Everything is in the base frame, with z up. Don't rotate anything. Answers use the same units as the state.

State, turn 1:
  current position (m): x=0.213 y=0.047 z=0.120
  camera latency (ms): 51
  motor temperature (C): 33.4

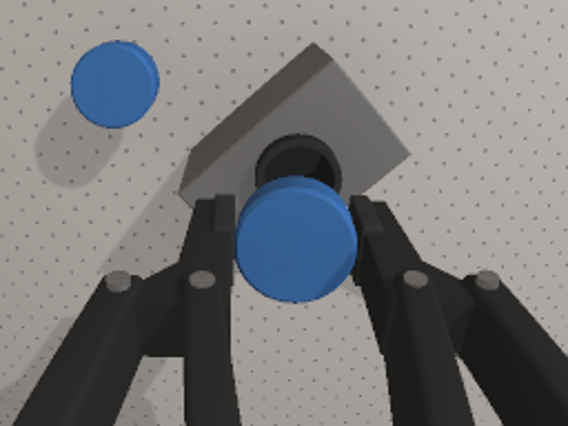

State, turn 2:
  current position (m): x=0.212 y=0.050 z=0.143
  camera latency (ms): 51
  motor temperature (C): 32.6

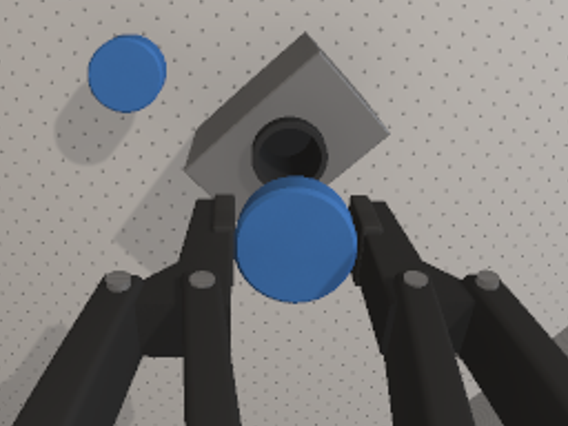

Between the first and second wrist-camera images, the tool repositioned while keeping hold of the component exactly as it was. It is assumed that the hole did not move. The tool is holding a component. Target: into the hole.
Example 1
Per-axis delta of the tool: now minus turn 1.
x=-0.001 y=0.003 z=0.023
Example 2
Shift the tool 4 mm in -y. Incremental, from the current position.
x=0.000 y=-0.004 z=0.000
